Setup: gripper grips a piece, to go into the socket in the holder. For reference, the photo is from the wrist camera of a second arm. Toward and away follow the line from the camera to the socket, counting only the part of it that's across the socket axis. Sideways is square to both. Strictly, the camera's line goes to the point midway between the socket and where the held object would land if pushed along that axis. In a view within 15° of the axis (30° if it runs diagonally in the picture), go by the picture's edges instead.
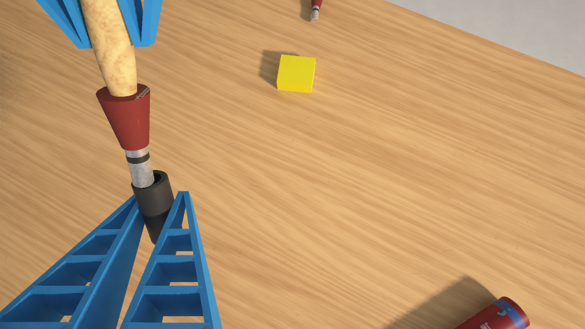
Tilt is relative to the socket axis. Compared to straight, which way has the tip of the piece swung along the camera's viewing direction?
Away from the camera

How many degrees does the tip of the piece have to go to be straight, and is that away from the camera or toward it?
3.6°, toward the camera

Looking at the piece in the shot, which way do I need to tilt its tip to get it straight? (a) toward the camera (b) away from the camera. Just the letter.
a

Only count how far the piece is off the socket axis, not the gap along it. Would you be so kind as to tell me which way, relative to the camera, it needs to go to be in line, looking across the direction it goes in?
Away from the camera

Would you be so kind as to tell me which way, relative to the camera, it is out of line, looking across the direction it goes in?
Toward the camera

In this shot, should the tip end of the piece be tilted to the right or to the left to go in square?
It should be tilted to the right.

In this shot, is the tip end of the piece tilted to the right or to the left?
It's tilted to the left.

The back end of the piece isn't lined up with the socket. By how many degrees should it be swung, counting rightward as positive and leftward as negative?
-4.4°

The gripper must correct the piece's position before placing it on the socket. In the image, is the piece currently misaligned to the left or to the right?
To the left

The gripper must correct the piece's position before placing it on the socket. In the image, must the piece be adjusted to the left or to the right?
To the right

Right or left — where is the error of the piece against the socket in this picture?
Left
